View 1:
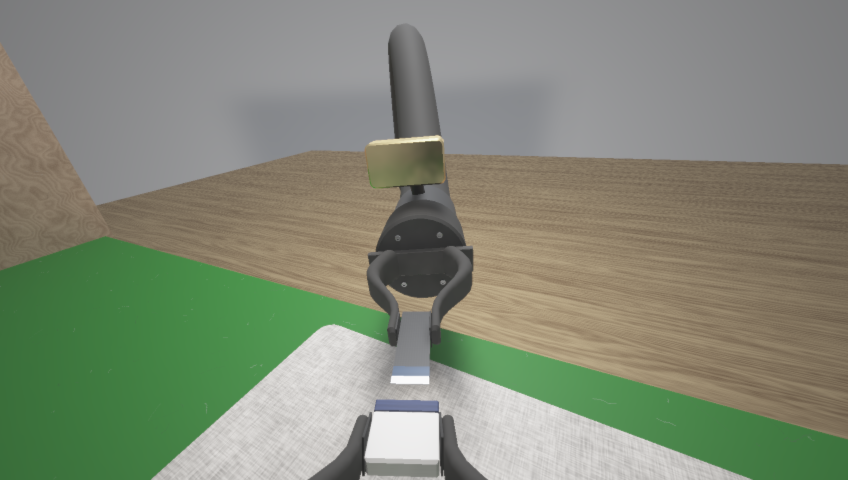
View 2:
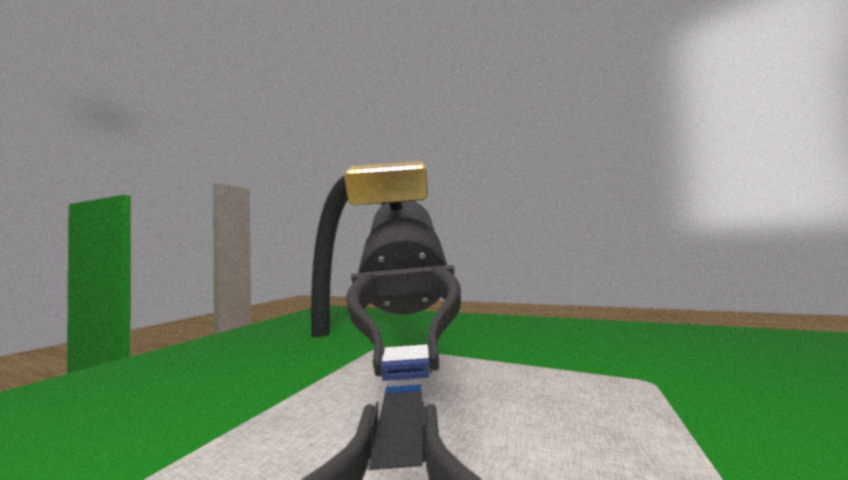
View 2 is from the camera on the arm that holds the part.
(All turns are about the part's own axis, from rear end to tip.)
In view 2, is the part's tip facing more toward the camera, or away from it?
Away
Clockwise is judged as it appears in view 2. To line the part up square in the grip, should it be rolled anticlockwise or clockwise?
Clockwise
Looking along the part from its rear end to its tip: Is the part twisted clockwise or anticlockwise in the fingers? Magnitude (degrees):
4 degrees anticlockwise
